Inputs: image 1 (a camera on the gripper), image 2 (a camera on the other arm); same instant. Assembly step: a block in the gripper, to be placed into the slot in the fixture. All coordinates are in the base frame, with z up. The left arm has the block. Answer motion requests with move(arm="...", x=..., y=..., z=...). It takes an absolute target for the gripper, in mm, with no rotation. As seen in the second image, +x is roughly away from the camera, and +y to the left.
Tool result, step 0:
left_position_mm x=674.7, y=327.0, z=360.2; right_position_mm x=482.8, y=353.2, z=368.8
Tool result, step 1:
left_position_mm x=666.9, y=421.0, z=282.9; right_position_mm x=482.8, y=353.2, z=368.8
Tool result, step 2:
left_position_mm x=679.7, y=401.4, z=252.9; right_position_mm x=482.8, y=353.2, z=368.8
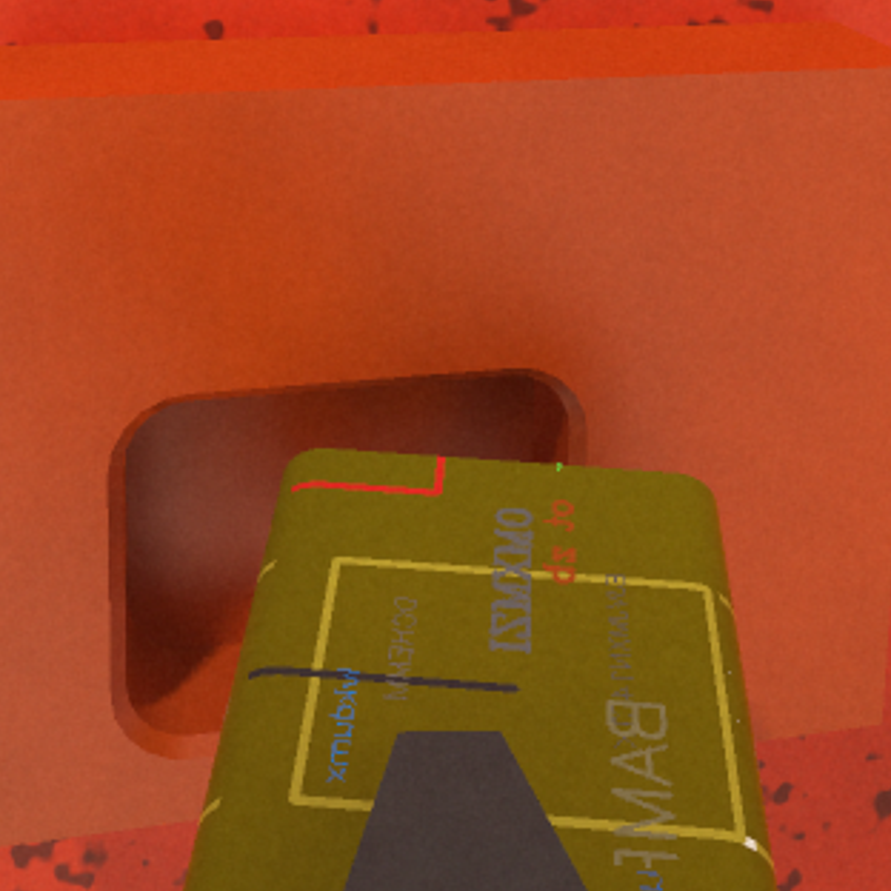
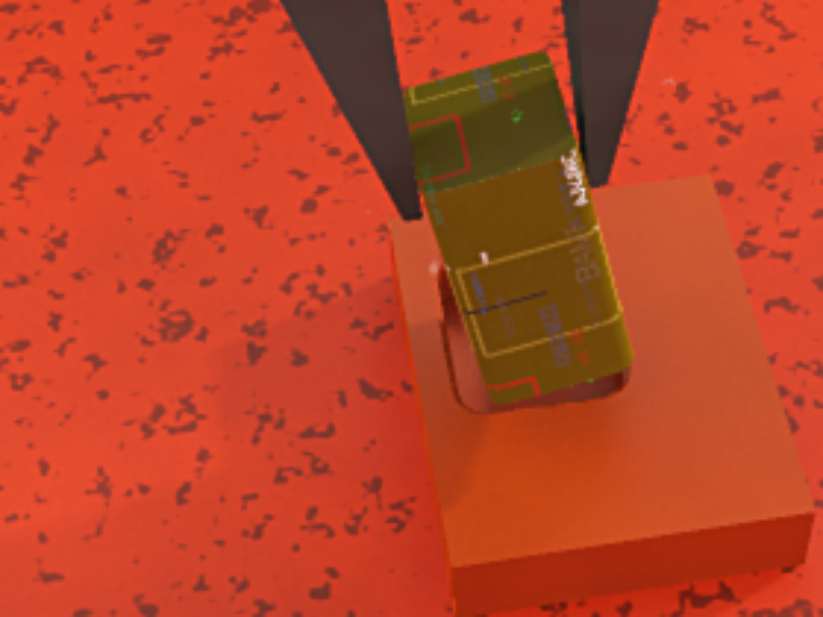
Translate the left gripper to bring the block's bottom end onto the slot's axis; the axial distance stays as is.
move(arm="left", x=687.9, y=404.9, z=252.9)

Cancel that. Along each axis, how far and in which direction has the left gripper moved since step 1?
x=12.8, y=-19.6, z=-30.0

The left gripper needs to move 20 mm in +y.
move(arm="left", x=679.7, y=421.4, z=252.9)
